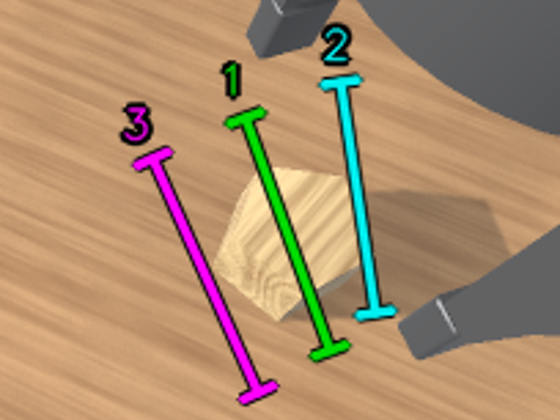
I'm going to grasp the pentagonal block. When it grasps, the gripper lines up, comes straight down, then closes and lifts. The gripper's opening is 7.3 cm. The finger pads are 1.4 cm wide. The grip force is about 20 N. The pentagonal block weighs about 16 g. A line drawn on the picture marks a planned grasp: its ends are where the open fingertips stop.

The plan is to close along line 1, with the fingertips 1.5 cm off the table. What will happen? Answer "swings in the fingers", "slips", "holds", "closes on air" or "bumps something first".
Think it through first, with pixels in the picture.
Open fingertips: (245, 117) and (330, 350)
Way in: clear.
The fingers overlap it by 1.2 cm from their tips.
Width at the pads: 3.8 cm
Once gripped, the pads press on it head-on.
Weight: about 16 g
Center of mass: (289, 241), 0.1 cm horizontally from the middle of where it's gripped
The pads can hold that.
Answer: holds
